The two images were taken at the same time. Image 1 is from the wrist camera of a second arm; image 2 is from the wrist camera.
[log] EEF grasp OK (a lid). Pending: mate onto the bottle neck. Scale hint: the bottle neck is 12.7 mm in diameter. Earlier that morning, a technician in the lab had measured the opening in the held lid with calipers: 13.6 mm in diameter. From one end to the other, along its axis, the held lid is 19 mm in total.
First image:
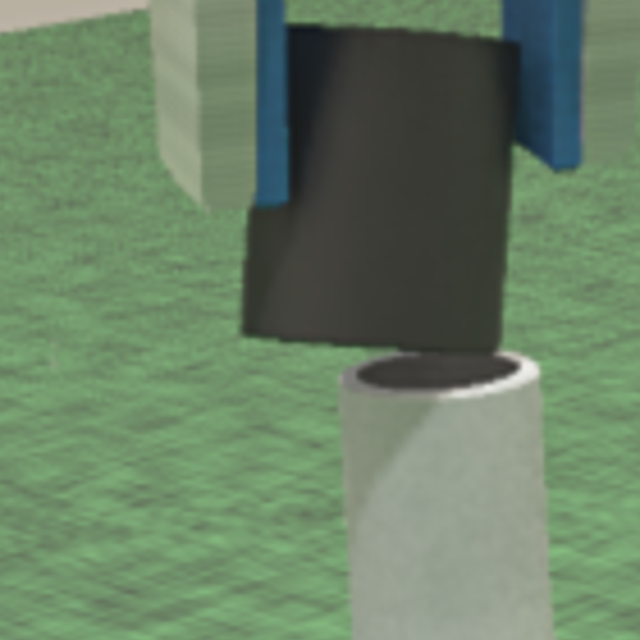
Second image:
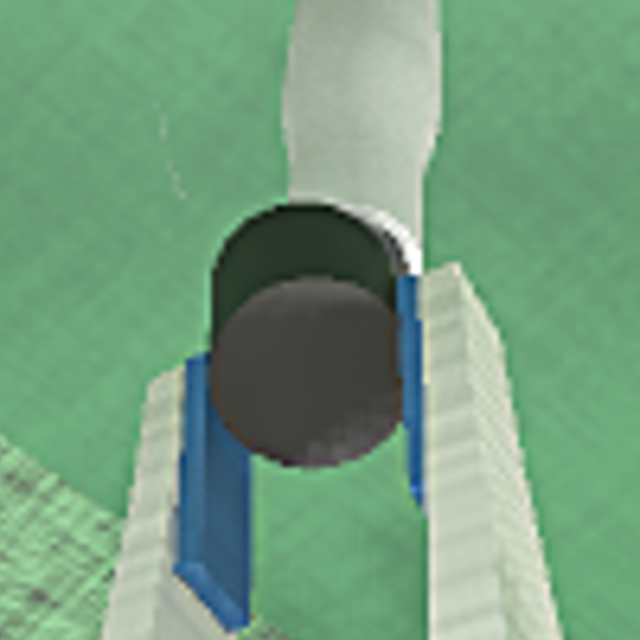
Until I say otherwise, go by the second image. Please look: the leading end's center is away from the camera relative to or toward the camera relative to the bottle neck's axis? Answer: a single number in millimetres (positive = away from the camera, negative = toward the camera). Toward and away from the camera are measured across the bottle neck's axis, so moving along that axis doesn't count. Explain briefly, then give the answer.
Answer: The second image: leading end at (302, 288), bottle neck at (350, 268)
The first image: leading end at (369, 345), bottle neck at (437, 370)
Let g be the gap along the axis, d the offset away from the second image's camera, and s the offset to the right in the second image
s ≈ -4.0 mm
In the second image it looks 2.1 mm out along the axis: 0.54 g + 0.84 d + 0.02 s = 2.1
In the first image it looks 1.8 mm out along the axis: 0.97 g - 0.23 d - 0.04 s = 1.8
Solving: g = 2.0 mm, d = 1.3 mm
Final answer: +1.3

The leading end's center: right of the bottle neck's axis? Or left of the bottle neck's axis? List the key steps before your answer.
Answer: Leading end at (302, 288), bottle neck at (350, 268)
Gap along the axis ≈ 2.0 mm
Pushed straight on, it lands at (304, 276)
Its miss has a component of 45.1 px left
Scale that way ≈ 11.18 px/mm
Offset = 45.1 / 11.18 = 4.0 mm
Final answer: left

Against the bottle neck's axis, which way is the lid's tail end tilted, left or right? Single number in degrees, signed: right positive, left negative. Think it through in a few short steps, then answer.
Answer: Leading end at (302, 288)
10 mm back along its center line: (308, 330)
If it were straight, that would be at (296, 353)
The difference has a component of 10.1 px right
At about 11.93 px/mm, that's 10.1 / 11.93 = 0.8 mm
Its tail end leans asin(0.8 / 10) = 5° that way, so its leading end points left
Final answer: +5

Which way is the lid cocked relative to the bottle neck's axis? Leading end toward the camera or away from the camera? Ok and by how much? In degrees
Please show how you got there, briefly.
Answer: If it were straight, the lid would be seen about 33° from end-on
It's seen about 21° from end-on
Its tail end leans 33 - 21 = 12° toward the camera, so its leading end points away from the camera
Final answer: away, 12°
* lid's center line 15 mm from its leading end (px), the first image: (385, 105)
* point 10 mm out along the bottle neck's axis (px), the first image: (429, 214)
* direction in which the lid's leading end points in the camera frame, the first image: [-0.07, 1.00, 0.01]
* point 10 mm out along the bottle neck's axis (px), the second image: (345, 331)
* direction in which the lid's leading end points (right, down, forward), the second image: [-0.05, -0.47, 0.88]
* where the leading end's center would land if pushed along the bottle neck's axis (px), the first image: (371, 376)

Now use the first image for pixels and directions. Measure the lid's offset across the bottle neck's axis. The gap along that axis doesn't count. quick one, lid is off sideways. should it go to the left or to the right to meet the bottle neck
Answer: to the right

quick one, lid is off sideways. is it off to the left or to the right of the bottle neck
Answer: to the left
